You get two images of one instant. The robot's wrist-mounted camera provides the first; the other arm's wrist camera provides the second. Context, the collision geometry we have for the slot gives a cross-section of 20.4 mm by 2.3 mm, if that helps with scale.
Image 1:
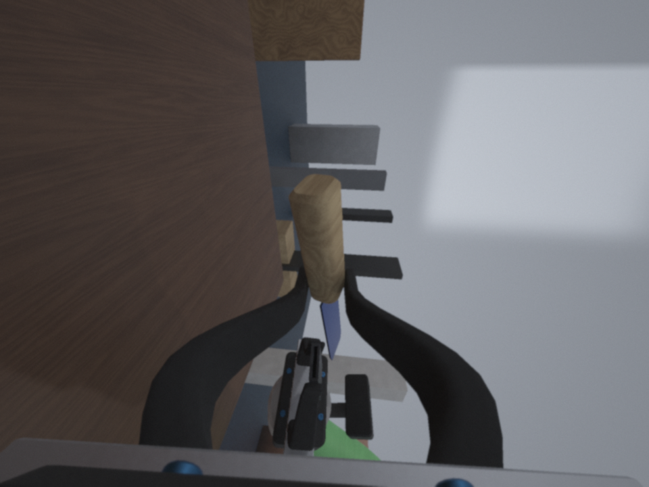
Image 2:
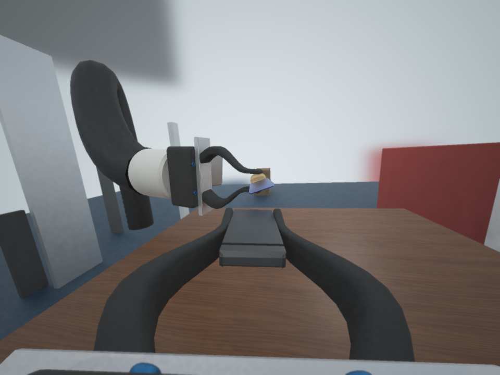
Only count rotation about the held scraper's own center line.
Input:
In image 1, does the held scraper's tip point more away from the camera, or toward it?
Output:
away
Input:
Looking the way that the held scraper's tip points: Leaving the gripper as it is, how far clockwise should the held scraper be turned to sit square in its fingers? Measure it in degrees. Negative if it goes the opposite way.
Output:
-20
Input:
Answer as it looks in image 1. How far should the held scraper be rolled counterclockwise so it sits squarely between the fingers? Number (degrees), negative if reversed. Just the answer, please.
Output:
+20
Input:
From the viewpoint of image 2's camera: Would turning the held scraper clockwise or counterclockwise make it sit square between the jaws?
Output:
clockwise
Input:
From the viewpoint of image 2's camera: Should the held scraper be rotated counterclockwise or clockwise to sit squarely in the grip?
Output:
clockwise
